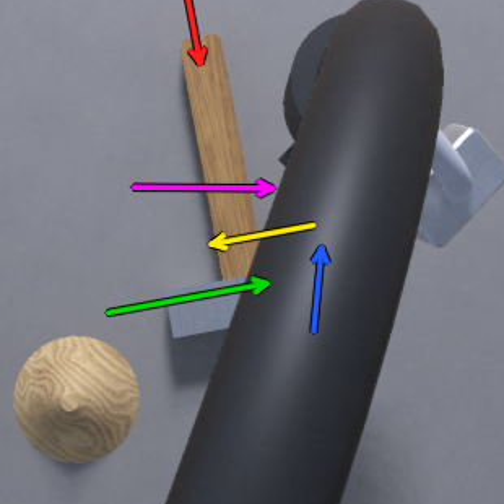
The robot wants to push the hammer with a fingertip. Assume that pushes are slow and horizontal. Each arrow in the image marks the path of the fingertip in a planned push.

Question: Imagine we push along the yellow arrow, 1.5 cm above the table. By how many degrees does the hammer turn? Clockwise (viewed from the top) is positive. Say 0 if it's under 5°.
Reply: -40
